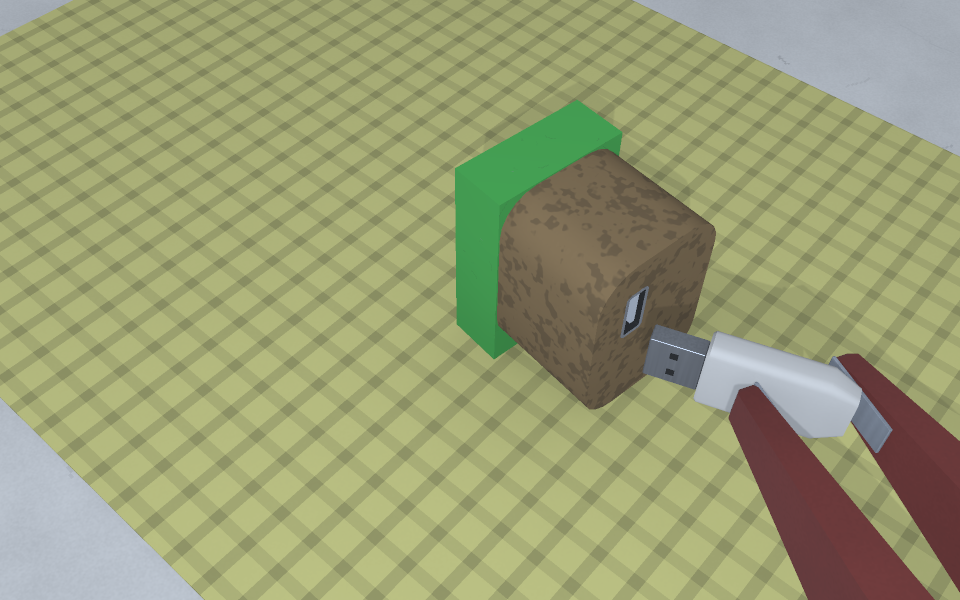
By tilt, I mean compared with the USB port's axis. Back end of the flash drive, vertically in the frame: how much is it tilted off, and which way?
23°, up

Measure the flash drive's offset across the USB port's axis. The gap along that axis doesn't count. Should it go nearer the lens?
No

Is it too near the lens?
Yes

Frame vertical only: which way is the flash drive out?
Toward the bottom

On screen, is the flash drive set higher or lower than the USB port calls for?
lower

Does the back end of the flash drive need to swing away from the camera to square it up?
No
